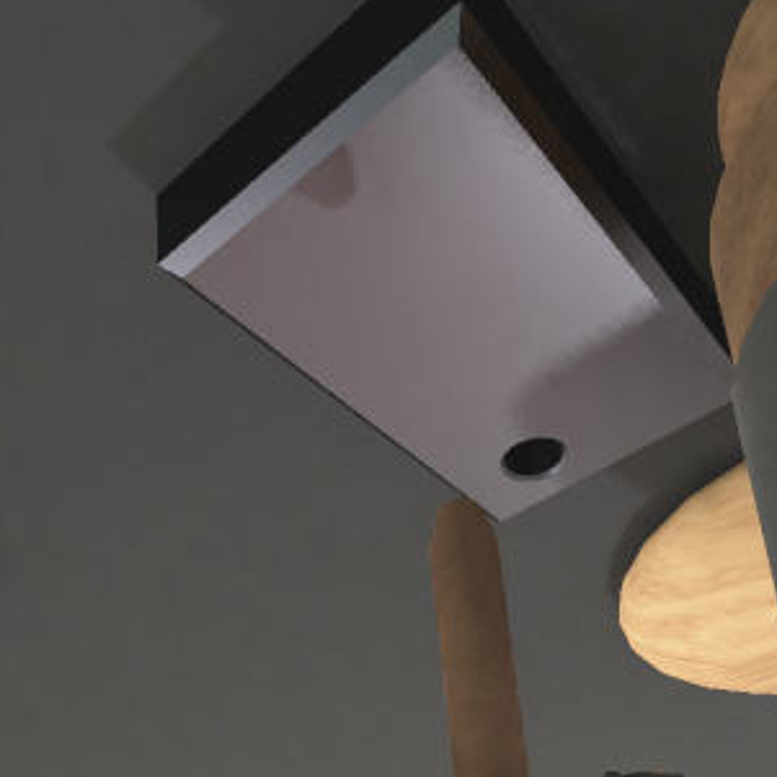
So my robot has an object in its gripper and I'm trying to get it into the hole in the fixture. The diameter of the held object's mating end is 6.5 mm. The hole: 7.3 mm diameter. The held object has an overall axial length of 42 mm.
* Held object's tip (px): [458, 510]
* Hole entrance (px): [534, 460]
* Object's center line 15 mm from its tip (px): [476, 649]
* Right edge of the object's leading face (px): [479, 506]
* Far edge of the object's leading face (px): [461, 522]
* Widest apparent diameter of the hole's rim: 60 px
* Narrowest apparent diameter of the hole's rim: 37 px
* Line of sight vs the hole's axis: 53 deg
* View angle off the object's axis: 55 deg
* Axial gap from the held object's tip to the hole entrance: 24.1 mm
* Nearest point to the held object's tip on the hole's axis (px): [560, 631]
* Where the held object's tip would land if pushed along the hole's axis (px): [434, 312]

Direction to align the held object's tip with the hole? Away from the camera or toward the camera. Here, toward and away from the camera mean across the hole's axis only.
Away

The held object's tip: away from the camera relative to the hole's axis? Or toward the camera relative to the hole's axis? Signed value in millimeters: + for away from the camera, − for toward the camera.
-26.8

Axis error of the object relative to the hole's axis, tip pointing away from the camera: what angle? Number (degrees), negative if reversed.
0

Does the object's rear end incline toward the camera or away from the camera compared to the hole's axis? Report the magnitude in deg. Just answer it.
0 deg
